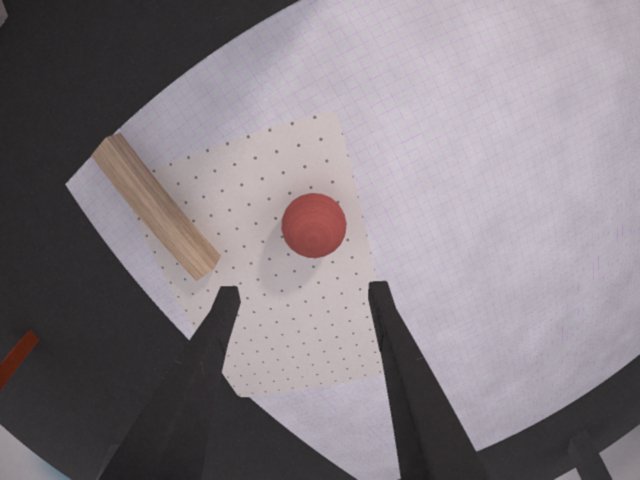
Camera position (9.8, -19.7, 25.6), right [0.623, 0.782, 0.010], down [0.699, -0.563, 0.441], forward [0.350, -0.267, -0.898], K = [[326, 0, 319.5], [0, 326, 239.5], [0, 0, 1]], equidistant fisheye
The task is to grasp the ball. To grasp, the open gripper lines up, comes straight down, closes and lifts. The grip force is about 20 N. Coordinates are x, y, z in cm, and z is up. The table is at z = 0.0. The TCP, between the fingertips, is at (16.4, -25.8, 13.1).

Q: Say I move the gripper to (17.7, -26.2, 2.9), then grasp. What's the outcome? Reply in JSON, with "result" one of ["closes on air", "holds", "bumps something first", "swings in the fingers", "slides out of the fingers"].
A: {"result": "holds"}

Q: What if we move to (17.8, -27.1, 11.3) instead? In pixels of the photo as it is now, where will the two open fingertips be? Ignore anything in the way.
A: (247, 303) and (358, 299)

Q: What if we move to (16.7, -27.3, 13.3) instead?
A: (222, 316) and (346, 314)
